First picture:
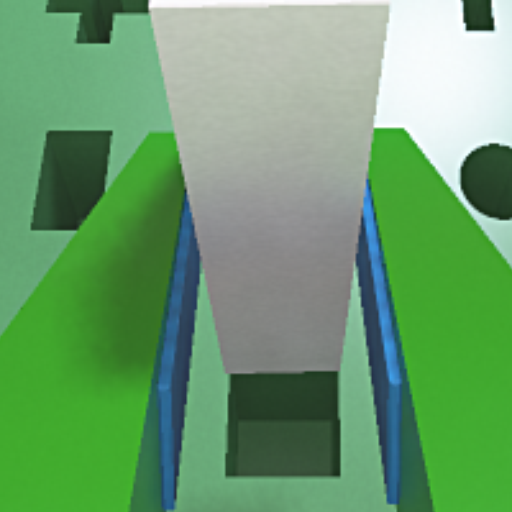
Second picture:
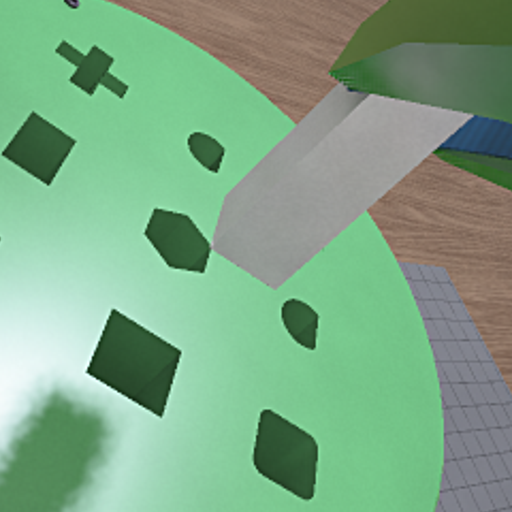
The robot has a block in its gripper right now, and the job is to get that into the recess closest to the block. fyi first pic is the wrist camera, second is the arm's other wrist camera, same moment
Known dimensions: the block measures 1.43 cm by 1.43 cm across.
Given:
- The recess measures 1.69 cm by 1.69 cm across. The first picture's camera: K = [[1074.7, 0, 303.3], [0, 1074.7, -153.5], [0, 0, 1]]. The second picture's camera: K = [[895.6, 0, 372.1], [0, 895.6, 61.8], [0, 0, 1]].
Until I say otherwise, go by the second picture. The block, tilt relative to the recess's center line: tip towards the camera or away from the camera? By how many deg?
away, 3°

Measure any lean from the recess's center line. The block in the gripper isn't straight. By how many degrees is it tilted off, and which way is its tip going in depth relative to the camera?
3°, tip away from the camera

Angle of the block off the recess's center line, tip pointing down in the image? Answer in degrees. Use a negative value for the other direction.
-1

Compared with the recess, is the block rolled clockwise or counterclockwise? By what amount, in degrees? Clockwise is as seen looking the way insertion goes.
counterclockwise, 2°

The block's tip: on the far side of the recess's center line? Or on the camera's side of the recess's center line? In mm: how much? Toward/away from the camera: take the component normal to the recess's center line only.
far side, 3.2 mm
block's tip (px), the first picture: x=281, y=312
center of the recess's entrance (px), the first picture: x=283, y=414
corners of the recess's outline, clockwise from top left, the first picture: x=230, y=354, x=338, y=354, x=341, y=478, x=224, y=477
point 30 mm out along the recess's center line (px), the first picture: x=283, y=351
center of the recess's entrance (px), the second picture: x=136, y=361
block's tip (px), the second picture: x=248, y=242
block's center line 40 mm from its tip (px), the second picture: x=395, y=104
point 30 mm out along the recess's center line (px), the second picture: x=231, y=270
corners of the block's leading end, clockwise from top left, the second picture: x=224, y=196, x=285, y=236, x=274, y=290, x=209, y=248
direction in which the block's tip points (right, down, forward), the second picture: [-0.65, 0.64, 0.40]
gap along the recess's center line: 34.6 mm
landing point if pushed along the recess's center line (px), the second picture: x=140, y=347
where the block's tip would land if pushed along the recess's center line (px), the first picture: x=282, y=389
